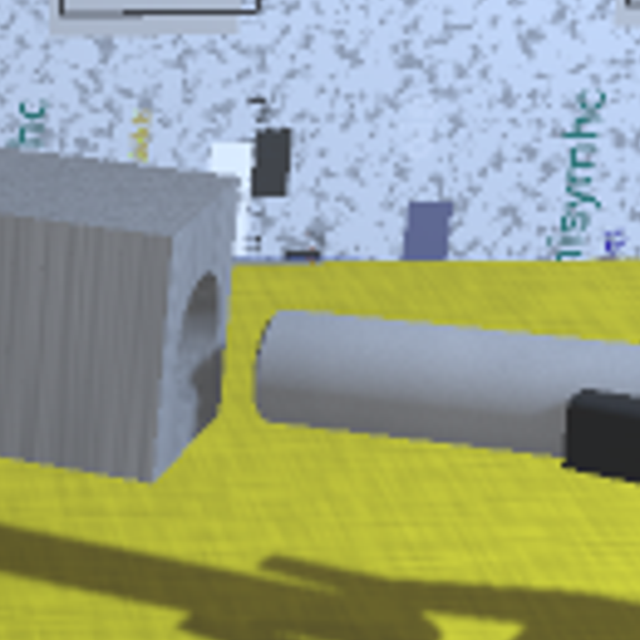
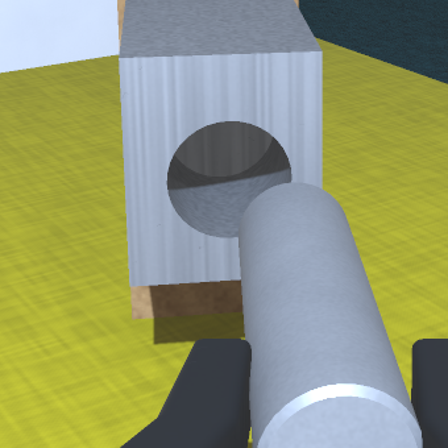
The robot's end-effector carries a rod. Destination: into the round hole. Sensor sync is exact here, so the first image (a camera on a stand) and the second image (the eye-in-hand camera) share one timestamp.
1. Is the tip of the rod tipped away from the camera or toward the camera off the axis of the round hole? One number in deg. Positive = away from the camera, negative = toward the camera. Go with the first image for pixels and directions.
4

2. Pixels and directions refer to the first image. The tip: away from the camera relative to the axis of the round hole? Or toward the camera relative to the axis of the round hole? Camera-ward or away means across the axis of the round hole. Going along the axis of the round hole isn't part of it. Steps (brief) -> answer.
The first image: tip at (270, 365), round hole at (197, 338)
The second image: tip at (293, 233), round hole at (229, 180)
Let g be the gap along the axis, d the offset away from the first image's camera, and s the offset downward in the first image
s ≈ 2.8 mm
In the first image it looks 13.3 mm out along the axis: 0.96 g + 0.27 d = 13.3
In the second image it looks 9.8 mm across the axis (right is positive): 0.88 d - 0.48 s = 9.8
Solving: g = 10.3 mm, d = 12.7 mm
So: away

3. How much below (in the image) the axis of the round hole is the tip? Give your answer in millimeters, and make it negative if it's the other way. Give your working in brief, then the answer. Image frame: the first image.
Tip at (270, 365), round hole at (197, 338)
Gap along the axis ≈ 10.3 mm
Pushed straight in, it lands at (214, 356)
Its miss has a component of 15.7 px down in the image
Scale that way ≈ 5.62 px/mm
Offset = 15.7 / 5.62 = 2.8 mm
So: 2.8

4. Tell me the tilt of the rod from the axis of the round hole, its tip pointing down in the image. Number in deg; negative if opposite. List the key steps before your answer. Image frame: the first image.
Tip at (270, 365)
30 mm back along its center line: (440, 383)
If it were straight, that would be at (441, 391)
The difference has a component of 7.4 px up in the image
At about 5.78 px/mm, that's 7.4 / 5.78 = 1.3 mm
Its back end leans asin(1.3 / 30) = 2° that way, so its tip points down in the image
So: 2
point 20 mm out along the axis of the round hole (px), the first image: (310, 355)
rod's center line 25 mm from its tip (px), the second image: (304, 286)
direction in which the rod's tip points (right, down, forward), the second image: [-0.12, -0.21, 0.97]
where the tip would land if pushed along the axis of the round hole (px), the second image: (287, 212)

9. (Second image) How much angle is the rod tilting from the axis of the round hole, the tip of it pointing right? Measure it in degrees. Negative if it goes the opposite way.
2

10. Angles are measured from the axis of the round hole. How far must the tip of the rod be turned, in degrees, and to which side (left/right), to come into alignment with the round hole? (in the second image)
2 degrees, left
